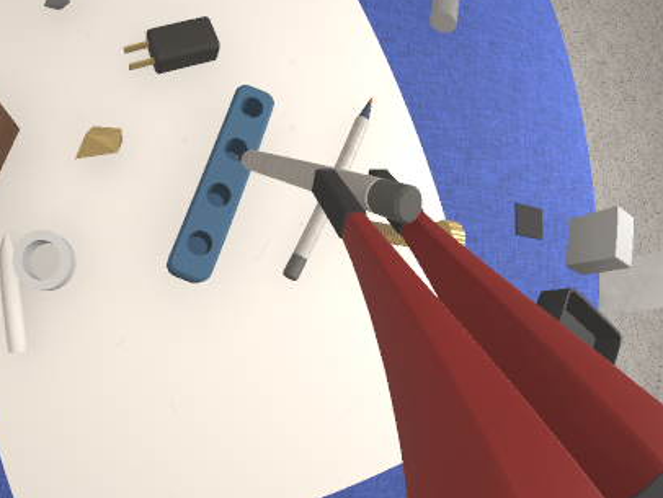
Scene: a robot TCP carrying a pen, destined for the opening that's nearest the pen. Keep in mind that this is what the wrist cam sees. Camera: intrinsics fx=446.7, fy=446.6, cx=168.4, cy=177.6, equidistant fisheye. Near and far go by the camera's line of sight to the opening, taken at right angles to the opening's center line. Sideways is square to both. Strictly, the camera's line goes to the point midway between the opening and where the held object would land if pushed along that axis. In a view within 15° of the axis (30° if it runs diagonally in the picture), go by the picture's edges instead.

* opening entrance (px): (236, 149)
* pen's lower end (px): (237, 156)
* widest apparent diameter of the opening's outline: 24 px
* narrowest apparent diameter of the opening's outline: 22 px
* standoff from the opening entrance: 7.1 mm
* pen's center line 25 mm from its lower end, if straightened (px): (247, 139)
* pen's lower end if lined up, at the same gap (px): (238, 144)
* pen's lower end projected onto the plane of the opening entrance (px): (235, 160)
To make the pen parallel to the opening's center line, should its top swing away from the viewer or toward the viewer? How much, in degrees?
16° away
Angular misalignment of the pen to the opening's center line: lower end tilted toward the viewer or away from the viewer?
away
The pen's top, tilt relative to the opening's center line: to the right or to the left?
right
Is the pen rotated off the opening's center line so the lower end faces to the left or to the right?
left
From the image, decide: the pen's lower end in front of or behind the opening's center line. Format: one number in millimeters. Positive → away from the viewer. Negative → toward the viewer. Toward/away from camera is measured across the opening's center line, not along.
-5.7
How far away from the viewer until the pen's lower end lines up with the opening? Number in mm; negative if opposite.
5.7
